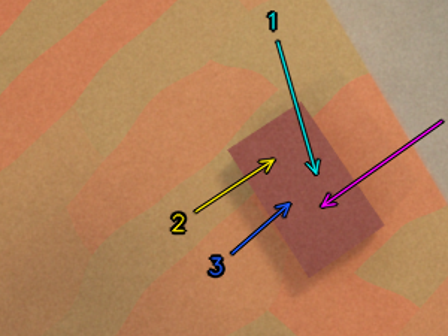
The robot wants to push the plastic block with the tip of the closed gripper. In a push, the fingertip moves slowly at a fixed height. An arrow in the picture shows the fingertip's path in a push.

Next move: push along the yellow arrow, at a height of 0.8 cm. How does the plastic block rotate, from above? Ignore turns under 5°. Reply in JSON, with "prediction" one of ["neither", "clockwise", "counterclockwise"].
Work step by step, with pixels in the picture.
The push goes from [195, 211] to [273, 160].
In the picture, it goes mostly right.
The center of mass is at [306, 188].
The push's line passes above the center of mass.
Pushing right, above the center of mass, turns it clockwise.
Answer: {"prediction": "clockwise"}
